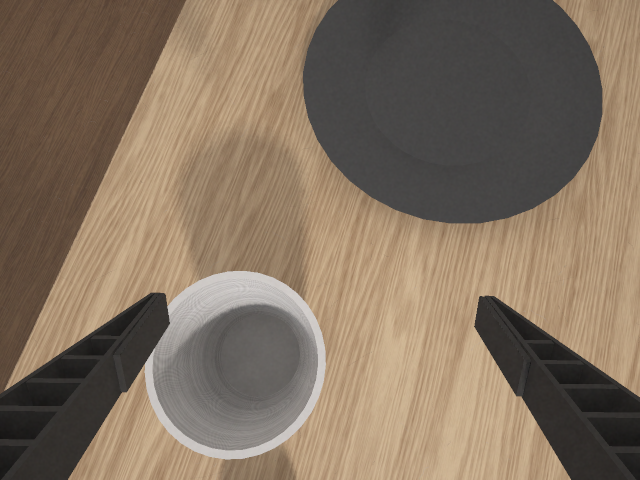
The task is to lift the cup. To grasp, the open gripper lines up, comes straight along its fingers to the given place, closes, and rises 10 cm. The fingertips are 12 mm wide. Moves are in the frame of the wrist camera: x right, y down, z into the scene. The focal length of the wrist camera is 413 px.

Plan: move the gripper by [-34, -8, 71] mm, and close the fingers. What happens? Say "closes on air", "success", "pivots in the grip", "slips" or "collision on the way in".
slips
